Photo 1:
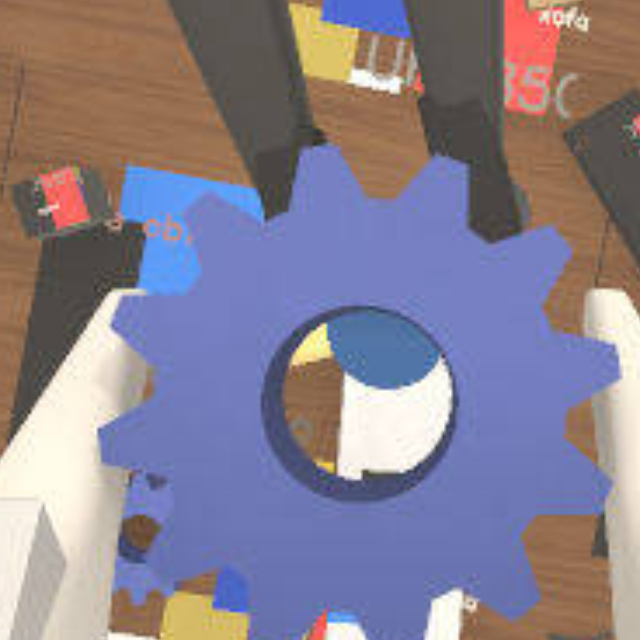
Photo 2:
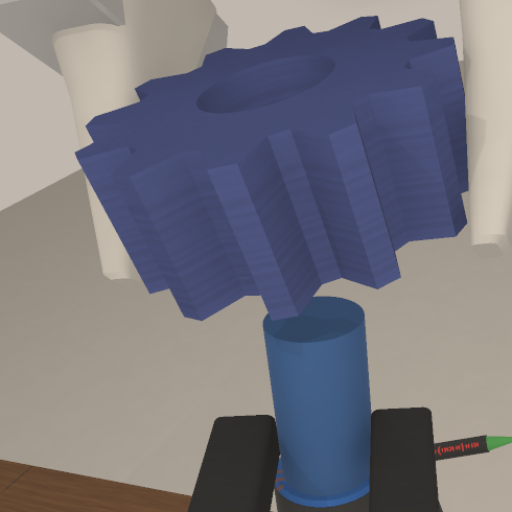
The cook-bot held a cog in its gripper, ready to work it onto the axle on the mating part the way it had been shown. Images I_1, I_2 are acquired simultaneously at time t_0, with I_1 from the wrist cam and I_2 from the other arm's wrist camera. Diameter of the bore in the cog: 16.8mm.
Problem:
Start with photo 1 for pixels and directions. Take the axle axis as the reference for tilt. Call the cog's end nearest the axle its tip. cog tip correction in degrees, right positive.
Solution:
9
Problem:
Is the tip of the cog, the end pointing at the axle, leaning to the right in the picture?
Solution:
No
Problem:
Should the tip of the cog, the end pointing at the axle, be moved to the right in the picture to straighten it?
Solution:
Yes
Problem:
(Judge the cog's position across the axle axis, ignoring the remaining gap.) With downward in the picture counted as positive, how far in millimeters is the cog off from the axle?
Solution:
+4.1 mm
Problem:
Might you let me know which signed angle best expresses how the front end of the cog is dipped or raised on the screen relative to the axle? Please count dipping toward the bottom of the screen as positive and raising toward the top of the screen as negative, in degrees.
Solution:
+12°
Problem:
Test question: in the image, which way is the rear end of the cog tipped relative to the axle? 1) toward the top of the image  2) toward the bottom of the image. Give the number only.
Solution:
1
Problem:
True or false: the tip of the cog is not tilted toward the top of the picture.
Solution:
True
